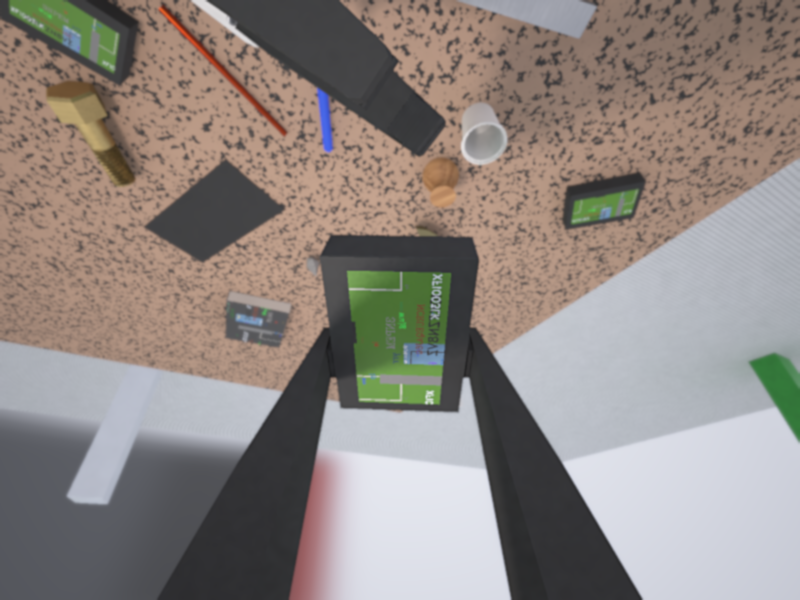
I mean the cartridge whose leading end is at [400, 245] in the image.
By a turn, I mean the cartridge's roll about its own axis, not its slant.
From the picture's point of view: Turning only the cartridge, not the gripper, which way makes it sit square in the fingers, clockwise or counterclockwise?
Counterclockwise
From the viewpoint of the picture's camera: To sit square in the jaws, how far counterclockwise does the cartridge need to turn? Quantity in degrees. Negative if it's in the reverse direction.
2
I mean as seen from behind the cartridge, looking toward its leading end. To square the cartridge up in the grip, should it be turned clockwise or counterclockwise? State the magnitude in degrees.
Clockwise, 2°
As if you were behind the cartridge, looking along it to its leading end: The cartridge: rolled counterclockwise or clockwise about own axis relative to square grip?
Counterclockwise
